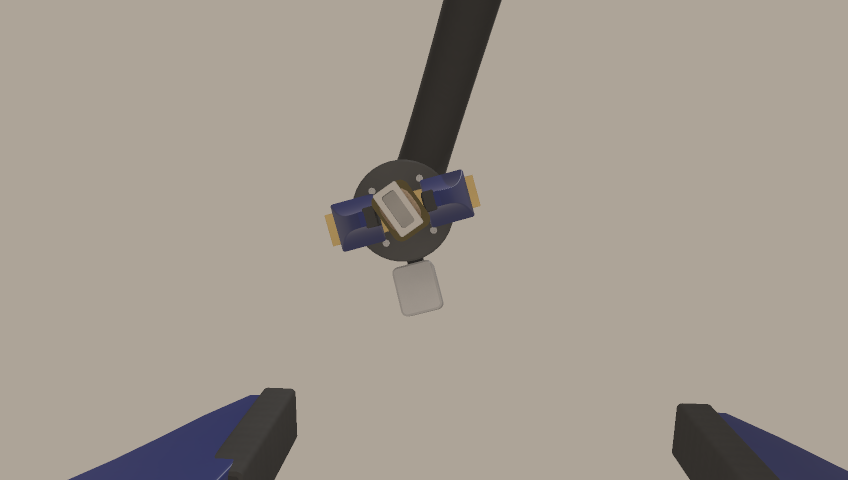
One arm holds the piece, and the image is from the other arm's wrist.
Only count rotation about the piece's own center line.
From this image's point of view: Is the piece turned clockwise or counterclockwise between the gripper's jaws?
counterclockwise
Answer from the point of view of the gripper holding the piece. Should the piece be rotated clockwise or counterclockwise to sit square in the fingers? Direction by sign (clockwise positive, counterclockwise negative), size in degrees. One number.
-20
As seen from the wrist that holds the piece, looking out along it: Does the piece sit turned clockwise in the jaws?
yes
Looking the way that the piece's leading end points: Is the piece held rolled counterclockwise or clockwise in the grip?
clockwise
